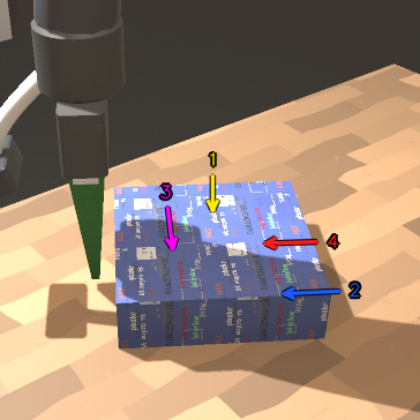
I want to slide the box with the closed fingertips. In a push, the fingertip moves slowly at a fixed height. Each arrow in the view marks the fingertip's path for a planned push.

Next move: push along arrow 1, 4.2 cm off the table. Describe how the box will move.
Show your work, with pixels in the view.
The push goes from [212, 176] to [212, 210].
In the view, it goes mostly down.
The center of mass is at [211, 257]. Projected to the push's height, it's at [212, 239].
The push's line passes through the center of mass.
Pushing down, through the center of mass, slides it with almost no turn.
Answer: It slides along with almost no turn.
